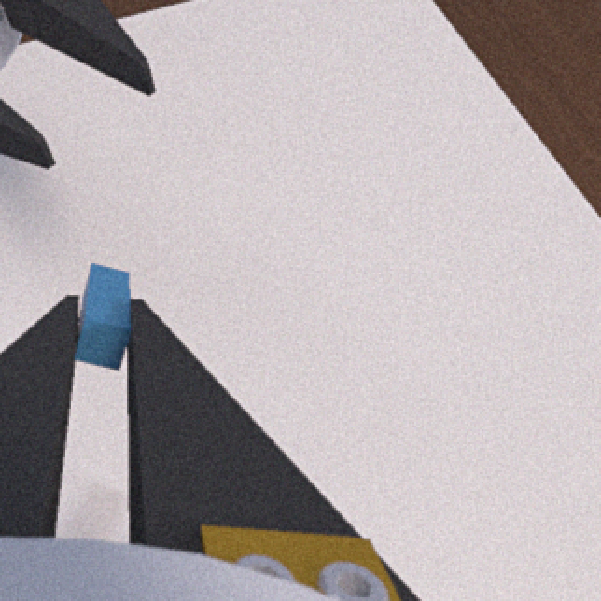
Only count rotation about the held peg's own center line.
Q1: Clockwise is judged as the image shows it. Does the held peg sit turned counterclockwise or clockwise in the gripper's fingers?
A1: clockwise
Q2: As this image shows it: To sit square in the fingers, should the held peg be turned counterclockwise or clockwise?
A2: counterclockwise
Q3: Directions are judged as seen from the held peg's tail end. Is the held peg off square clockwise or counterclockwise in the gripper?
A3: clockwise
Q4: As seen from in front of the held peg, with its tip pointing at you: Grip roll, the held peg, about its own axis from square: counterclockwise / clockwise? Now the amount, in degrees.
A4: 11.2 deg counterclockwise
